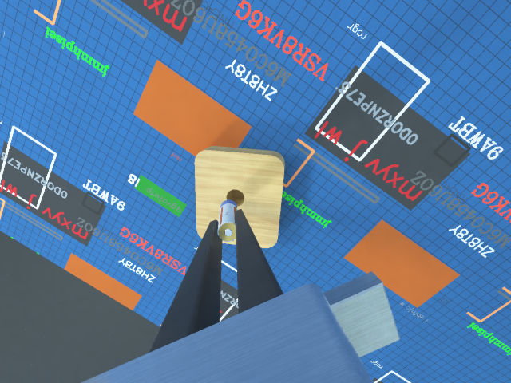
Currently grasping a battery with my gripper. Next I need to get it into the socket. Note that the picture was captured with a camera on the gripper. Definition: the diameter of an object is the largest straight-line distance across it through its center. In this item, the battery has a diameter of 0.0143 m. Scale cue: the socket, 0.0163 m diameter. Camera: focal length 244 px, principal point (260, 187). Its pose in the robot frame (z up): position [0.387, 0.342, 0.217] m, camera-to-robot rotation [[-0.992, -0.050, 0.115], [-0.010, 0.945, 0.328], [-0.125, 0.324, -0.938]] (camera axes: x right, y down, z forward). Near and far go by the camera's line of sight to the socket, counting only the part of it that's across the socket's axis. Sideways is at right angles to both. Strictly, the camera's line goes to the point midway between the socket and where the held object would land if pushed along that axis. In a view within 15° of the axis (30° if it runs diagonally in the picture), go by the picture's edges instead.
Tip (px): (228, 207)
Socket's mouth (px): (235, 198)
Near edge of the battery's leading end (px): (232, 200)
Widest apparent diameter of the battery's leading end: 17 px
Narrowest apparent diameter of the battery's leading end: 16 px
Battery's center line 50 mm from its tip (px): (228, 232)
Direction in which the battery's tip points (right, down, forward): [-0.12, -0.24, 0.96]
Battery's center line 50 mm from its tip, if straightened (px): (210, 238)
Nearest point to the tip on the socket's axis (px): (232, 203)
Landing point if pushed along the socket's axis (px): (232, 202)
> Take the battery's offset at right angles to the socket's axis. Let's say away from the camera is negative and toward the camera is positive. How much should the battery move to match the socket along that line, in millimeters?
+5.3 mm
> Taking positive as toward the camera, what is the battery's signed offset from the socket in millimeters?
-5.3 mm
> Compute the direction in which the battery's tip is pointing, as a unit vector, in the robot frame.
[0.24, 0.09, -0.97]
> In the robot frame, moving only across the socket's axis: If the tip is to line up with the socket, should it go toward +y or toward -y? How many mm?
-y, 4.3 mm
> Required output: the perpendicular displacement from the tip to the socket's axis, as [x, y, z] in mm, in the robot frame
[-3.2, -4.3, 0.0]
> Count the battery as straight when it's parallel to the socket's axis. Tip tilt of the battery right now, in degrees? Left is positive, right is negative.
+9°
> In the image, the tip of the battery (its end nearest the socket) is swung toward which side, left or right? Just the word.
left
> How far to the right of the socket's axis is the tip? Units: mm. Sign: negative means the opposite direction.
-0.6
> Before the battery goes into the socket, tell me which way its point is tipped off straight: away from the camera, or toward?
Away
